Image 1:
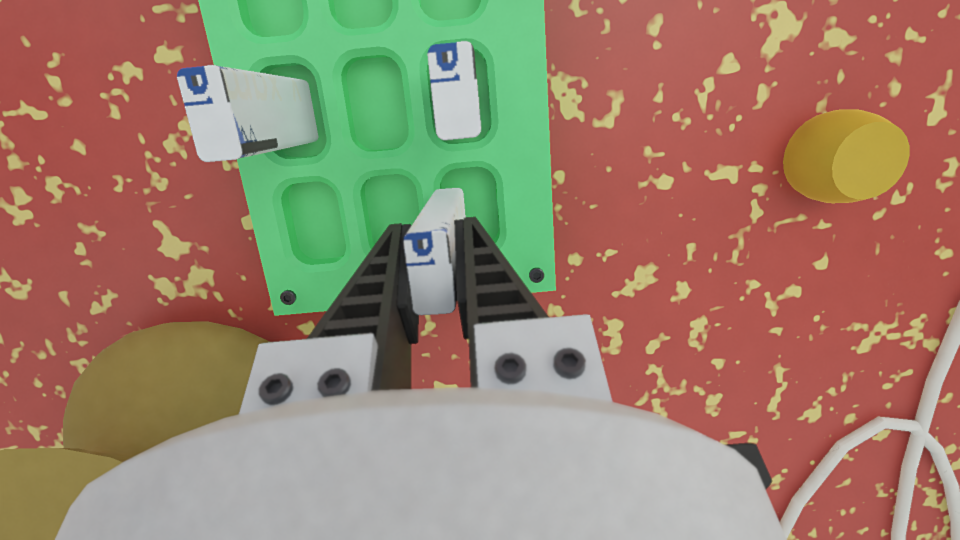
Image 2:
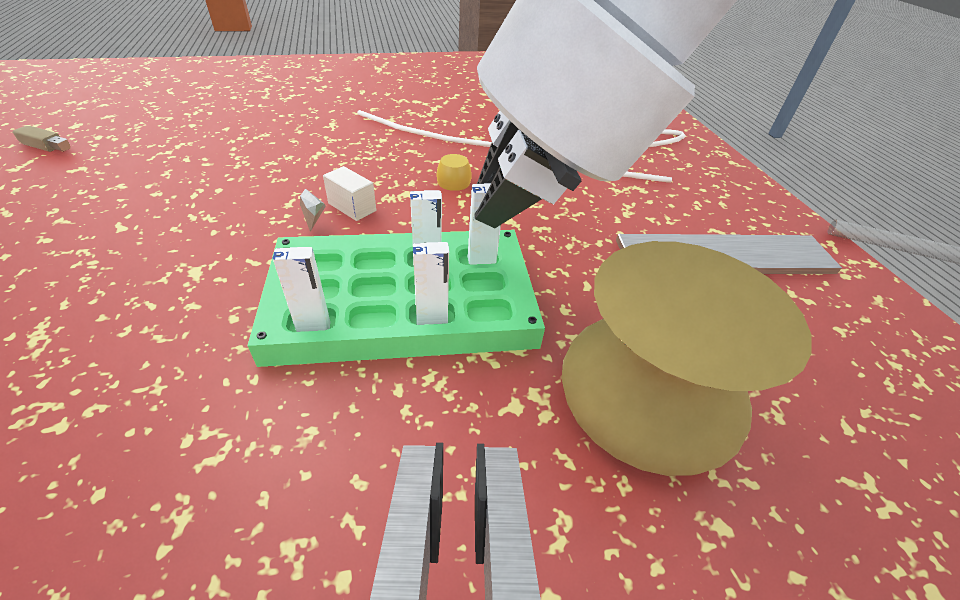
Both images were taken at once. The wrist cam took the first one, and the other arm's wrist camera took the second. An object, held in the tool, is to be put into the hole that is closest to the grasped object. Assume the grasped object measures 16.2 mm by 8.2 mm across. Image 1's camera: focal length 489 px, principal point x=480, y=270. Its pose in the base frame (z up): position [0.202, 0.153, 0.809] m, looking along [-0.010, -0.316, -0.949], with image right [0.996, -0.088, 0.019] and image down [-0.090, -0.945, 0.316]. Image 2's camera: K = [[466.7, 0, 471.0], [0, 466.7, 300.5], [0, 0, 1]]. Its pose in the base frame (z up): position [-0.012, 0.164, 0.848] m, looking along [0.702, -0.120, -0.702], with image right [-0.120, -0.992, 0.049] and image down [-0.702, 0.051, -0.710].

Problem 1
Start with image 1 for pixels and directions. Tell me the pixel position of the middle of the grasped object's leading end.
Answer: x=450, y=217

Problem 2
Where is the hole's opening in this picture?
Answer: x=470, y=211

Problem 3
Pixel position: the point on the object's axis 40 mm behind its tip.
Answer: x=435, y=260

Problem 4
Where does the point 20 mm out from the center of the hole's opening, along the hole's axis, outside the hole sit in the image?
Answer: x=470, y=228

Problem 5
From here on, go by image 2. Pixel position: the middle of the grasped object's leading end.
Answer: x=481, y=259

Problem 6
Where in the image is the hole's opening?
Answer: x=478, y=254

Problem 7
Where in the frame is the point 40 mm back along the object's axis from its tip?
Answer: x=487, y=201

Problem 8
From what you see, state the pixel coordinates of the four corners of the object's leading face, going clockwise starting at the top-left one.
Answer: x=467, y=255, x=494, y=254, x=496, y=263, x=468, y=264

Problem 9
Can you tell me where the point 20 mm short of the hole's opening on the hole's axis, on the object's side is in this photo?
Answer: x=480, y=226

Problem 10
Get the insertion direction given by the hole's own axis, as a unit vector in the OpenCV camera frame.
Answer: [-0.05, 0.71, 0.70]

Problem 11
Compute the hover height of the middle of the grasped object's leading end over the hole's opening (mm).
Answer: 1 mm

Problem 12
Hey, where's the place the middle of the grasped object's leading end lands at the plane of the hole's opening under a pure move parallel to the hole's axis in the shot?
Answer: x=481, y=260

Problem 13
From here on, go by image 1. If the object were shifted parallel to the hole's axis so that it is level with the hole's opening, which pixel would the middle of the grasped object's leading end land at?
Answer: x=450, y=217

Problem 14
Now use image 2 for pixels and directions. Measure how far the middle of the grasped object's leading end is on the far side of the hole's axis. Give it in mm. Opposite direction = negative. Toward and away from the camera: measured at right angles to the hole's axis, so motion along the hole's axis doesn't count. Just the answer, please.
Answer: -5

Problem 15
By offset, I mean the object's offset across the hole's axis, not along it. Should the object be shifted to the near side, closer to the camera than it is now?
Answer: No

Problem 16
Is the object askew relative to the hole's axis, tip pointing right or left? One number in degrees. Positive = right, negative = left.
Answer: 0

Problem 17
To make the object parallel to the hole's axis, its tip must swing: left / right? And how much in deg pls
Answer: 0 degrees

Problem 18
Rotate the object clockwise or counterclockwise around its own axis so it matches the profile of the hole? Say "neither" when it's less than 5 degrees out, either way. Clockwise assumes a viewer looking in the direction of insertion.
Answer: neither

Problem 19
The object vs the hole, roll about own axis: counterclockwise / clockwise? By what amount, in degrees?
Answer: Clockwise, 1 degree

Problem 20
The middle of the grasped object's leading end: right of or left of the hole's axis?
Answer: Right

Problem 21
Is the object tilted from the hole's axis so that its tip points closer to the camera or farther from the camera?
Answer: Farther

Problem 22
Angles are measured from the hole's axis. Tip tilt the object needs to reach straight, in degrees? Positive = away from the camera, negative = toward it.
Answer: -2°

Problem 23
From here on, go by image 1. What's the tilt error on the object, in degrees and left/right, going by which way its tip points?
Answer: 2° right

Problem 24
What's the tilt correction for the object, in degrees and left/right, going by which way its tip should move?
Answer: 2° left
